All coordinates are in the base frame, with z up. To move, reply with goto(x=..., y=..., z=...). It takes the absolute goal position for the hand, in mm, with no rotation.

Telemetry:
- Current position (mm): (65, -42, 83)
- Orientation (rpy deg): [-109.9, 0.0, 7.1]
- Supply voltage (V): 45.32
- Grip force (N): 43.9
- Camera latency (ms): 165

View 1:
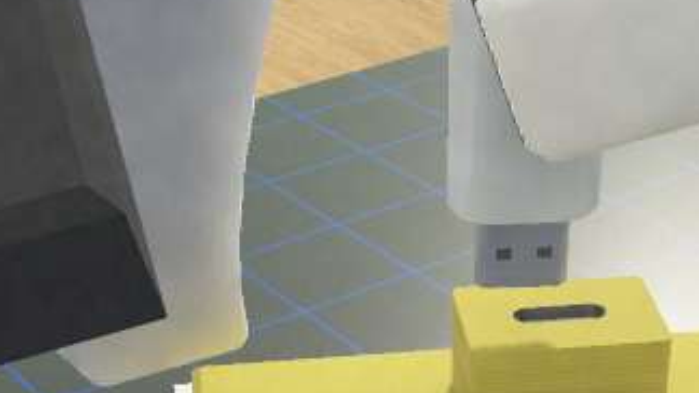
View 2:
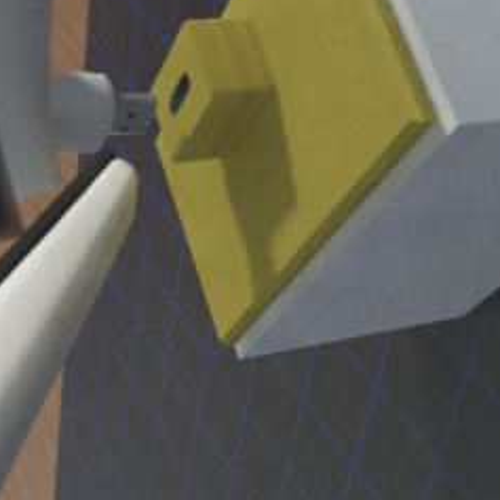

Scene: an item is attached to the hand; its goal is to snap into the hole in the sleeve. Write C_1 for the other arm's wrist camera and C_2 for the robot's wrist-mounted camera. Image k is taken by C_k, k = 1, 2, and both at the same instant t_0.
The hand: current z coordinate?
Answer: 83
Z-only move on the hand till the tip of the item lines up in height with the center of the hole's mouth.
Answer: goto(x=65, y=-42, z=79)
